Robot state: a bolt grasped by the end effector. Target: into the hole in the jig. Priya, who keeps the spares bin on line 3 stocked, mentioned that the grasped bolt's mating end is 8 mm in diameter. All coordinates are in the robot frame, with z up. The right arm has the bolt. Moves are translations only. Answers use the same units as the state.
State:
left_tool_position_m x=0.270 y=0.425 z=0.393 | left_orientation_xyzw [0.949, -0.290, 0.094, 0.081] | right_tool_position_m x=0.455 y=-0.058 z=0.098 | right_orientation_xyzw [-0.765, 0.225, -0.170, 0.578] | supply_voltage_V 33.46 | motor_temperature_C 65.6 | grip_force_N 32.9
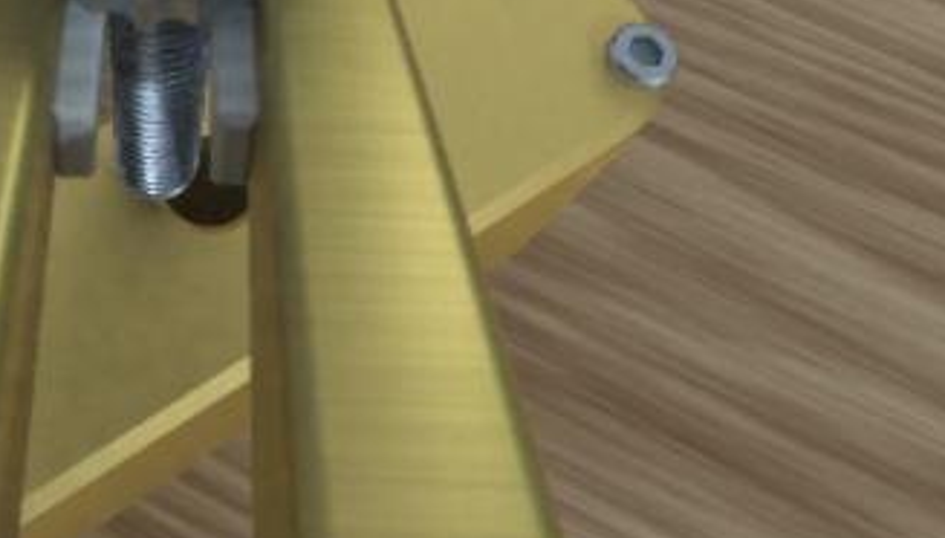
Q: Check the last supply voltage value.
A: 33.46 V

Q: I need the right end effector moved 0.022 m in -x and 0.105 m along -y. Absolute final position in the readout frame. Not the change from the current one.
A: x=0.433 y=-0.163 z=0.098
